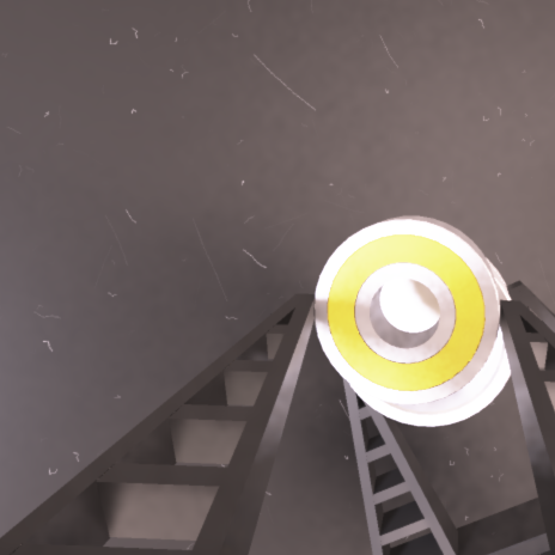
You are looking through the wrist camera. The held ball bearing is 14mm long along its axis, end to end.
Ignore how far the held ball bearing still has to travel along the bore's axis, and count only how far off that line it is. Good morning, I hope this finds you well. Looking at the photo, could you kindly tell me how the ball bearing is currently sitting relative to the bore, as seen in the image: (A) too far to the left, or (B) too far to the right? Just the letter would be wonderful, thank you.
A

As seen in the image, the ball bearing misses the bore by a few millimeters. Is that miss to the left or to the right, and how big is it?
To the left, 1.6 mm

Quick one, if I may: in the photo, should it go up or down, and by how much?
Down, 12.8 mm

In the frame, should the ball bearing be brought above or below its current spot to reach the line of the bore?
Below

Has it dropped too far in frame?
No
